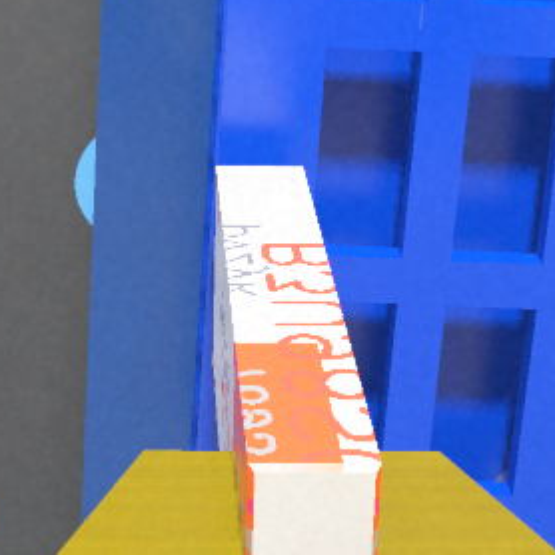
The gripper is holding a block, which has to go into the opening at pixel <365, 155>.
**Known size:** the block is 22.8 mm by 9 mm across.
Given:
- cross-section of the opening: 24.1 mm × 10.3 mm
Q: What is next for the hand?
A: Turn the block 2.4 deg clockwise, as seen from its tail end. Move the block 14.3 mm to the right and 6.4 mm nearer to the camera. Then guide it straight in.
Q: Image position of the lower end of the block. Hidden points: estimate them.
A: [256, 265]
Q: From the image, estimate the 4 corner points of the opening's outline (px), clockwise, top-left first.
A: [326, 47], [422, 51], [401, 258], [309, 255]
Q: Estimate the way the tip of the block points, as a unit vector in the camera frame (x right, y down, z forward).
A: [-0.01, -0.27, 0.96]
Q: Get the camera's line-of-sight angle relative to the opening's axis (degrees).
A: 22.0
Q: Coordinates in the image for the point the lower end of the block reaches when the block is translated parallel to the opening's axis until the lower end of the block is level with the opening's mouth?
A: [252, 239]
